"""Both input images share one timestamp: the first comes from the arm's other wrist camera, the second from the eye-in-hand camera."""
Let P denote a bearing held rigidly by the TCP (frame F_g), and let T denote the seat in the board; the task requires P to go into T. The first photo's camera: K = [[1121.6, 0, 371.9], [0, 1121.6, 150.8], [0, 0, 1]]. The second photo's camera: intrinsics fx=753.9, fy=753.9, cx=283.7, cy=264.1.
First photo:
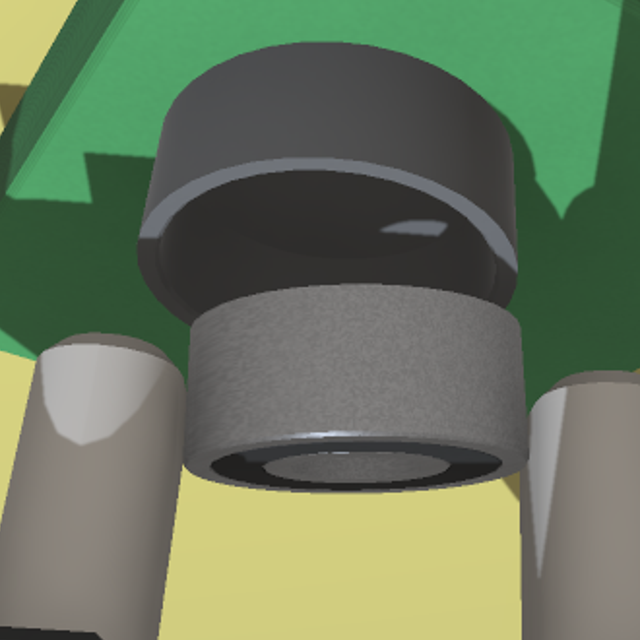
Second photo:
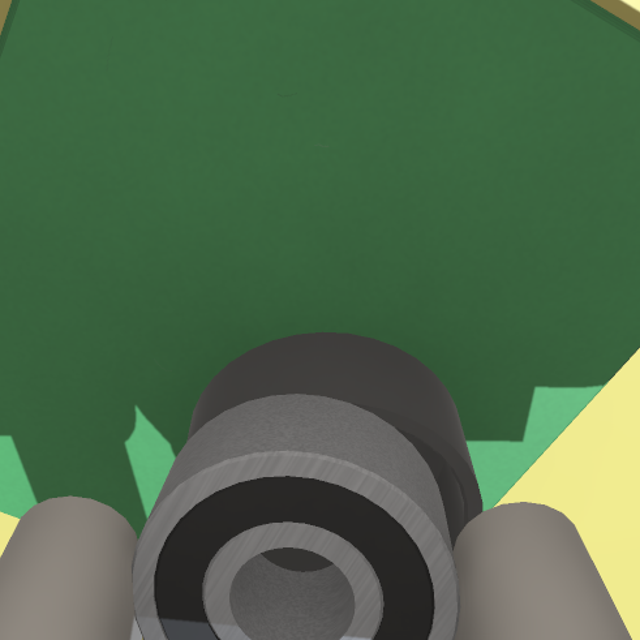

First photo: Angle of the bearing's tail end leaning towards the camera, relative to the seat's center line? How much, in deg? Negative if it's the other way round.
-14

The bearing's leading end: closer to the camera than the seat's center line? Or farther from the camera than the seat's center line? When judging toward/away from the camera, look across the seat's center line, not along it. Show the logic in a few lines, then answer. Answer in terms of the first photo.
The first photo: leading end at [355, 335], seat at [327, 275]
The second photo: leading end at [300, 525], seat at [327, 524]
Let g be the gap along the axis, d the offset away from the first photo's camera, and s the offset to the right in the first photo
s ≈ 3.1 mm
In the first photo it looks 5.5 mm out along the axis: 0.84 g + 0.54 d - 0.01 s = 5.5
In the second photo it looks 0.1 mm out along the axis: 0.74 g - 0.68 d - 0.03 s = 0.1
Solving: g = 4.0 mm, d = 4.0 mm
Answer: Farther

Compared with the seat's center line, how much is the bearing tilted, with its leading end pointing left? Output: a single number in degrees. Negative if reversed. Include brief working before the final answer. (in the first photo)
Leading end at [355, 335]
10 mm back along its center line: [356, 442]
If it were straight, that would be at [349, 433]
The difference has a component of 7.7 px right
At about 11.01 px/mm, that's 7.7 / 11.01 = 0.7 mm
Its tail end leans asin(0.7 / 10) = 4° that way, so its leading end points left
Answer: 4

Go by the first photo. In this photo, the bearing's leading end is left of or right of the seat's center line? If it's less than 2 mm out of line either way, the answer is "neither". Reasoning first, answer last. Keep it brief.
Leading end at [355, 335], seat at [327, 275]
Gap along the axis ≈ 4.0 mm
Pushed straight in, it lands at [358, 300]
Its miss has a component of 32.6 px right
Scale that way ≈ 10.39 px/mm
Offset = 32.6 / 10.39 = 3.1 mm
Answer: Right
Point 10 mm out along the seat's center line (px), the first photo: [319, 370]
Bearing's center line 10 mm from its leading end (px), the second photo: [293, 585]
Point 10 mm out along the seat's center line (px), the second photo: [330, 598]
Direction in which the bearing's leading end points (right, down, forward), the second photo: [0.09, -0.25, 0.96]
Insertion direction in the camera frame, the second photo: [0.02, -0.48, 0.88]
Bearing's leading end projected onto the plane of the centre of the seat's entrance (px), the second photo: [300, 498]

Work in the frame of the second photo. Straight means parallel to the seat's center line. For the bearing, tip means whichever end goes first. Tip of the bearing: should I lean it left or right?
Left.

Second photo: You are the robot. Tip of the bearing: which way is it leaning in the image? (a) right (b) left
a
